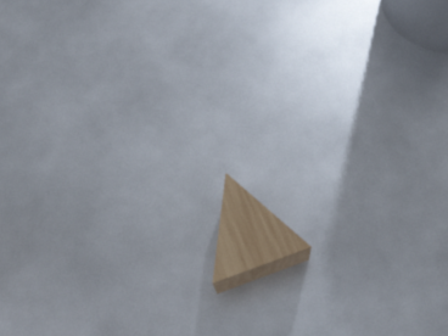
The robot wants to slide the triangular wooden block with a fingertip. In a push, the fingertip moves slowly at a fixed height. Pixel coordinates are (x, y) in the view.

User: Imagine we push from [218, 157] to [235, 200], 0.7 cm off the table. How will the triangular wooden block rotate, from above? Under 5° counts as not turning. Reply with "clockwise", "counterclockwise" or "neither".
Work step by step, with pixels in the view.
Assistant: In the view, it goes mostly down.
The center of mass is at [250, 239].
The push's line passes through the center of mass.
Pushing down, through the center of mass, slides it with almost no turn.
Answer: neither
